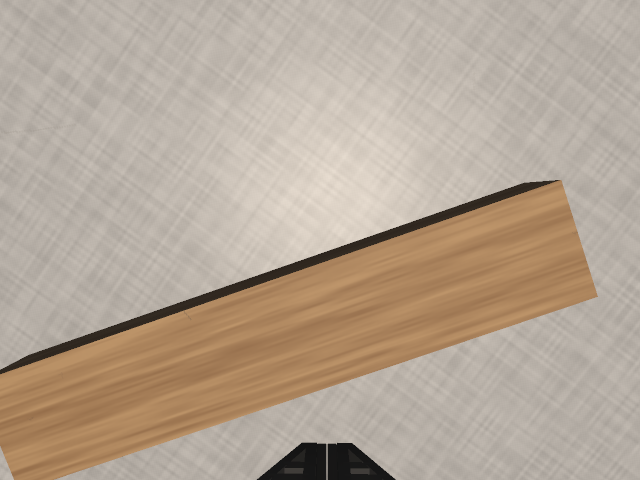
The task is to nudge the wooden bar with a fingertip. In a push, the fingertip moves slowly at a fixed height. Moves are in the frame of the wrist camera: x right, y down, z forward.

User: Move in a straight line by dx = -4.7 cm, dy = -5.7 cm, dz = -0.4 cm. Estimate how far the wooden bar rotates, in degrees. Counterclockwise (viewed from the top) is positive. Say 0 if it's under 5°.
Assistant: -35

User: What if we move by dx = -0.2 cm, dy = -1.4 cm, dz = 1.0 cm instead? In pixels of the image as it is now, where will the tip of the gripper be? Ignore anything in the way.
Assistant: (319, 393)

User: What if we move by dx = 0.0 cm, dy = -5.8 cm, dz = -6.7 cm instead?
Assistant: (334, 218)

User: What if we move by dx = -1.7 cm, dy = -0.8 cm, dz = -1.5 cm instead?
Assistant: (251, 456)
